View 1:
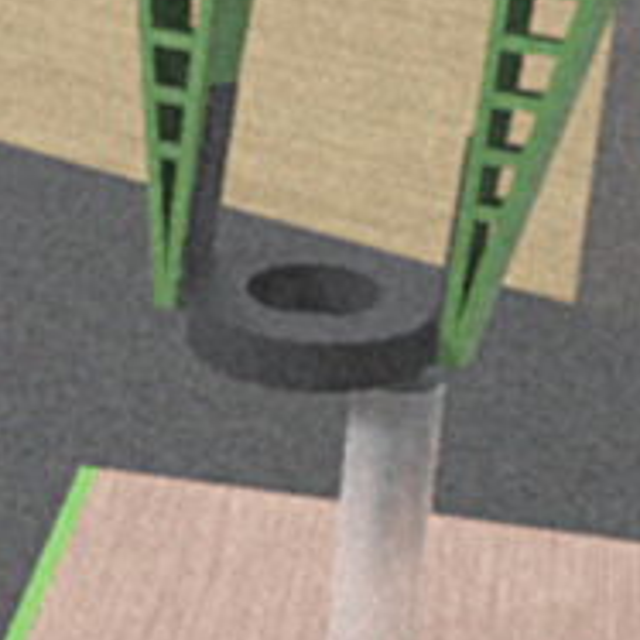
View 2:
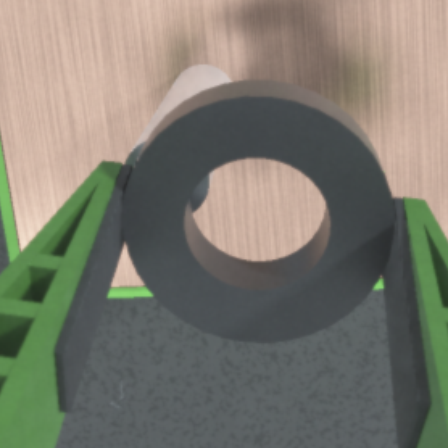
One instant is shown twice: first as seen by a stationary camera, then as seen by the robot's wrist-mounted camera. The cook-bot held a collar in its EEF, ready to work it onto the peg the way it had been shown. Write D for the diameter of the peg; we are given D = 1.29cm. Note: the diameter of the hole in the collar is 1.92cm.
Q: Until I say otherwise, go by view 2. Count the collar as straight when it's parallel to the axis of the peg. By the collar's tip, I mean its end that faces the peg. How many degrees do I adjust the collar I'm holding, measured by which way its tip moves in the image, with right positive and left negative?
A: 2°

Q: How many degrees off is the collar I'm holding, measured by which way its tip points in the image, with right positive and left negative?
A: -2°

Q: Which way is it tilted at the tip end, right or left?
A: left

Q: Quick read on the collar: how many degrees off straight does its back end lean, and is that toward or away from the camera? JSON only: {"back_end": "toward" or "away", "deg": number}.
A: {"back_end": "away", "deg": 2}

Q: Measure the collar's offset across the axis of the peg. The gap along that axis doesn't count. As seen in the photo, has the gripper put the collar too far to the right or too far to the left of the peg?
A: It has put it too far to the right.
